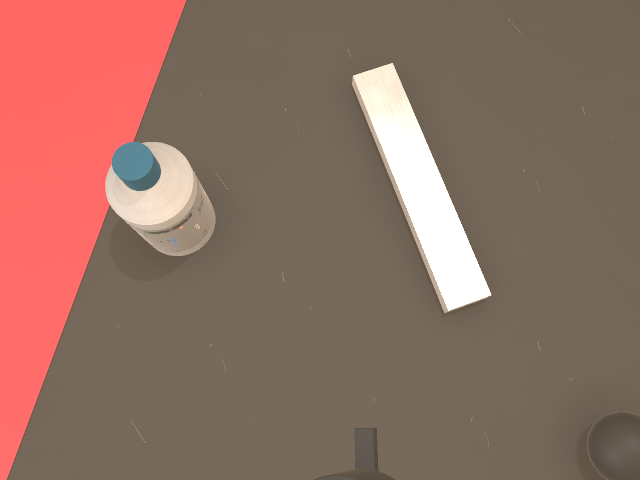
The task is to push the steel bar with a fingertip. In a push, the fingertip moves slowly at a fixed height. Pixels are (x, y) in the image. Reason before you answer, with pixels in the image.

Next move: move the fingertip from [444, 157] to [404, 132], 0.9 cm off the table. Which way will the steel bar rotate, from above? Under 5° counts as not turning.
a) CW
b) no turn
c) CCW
Center of mass: [417, 183]
Looking along the push, its line passes 3.4 cm right of the center of mass.
Pushing on the right turns it counterclockwise.
Answer: c
